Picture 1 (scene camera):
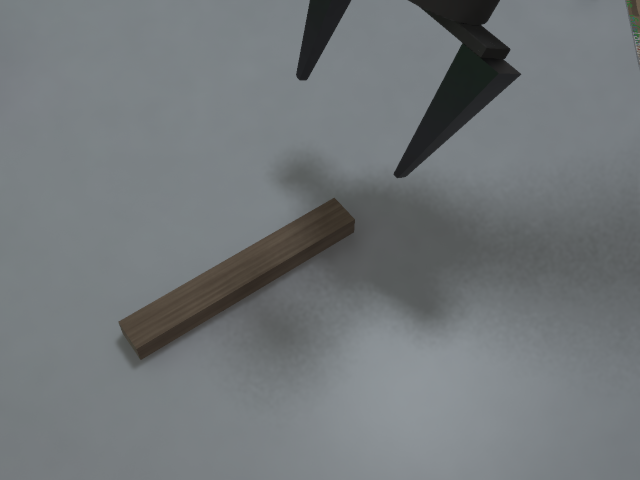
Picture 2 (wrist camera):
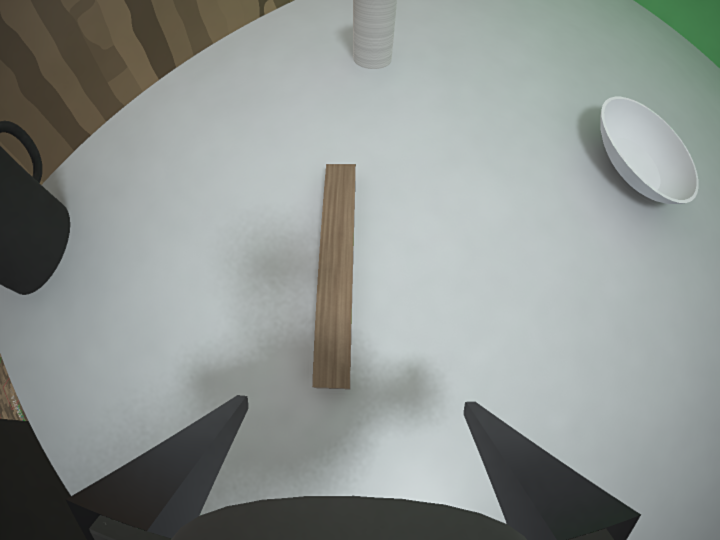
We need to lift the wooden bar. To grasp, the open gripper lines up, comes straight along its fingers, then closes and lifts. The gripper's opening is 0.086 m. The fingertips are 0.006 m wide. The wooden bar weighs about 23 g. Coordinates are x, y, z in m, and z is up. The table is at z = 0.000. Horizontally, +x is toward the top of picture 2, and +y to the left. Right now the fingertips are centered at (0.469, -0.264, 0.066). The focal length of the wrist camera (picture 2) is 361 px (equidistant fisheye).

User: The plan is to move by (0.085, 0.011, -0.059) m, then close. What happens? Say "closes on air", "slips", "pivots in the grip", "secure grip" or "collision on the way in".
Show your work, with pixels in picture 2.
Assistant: Open fingertips: (268, 261) and (408, 265)
Their height above the table: 0.007 m
Way in: clear.
The fingers overlap it by 0.009 m from their tips.
Width at the pads: 0.019 m
Once gripped, the pads press on it head-on.
Weight: about 23 g
Center of mass: (336, 266)
The pads can hold that.
Answer: secure grip

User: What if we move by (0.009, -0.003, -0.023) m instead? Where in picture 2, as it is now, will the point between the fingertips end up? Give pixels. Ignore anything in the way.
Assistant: (362, 389)

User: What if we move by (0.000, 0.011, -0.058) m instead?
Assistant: (336, 407)

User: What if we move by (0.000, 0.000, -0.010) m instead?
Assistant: (356, 408)

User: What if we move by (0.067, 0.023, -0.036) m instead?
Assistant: (313, 277)

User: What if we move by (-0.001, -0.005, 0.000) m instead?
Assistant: (368, 410)

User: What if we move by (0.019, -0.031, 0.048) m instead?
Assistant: (468, 337)
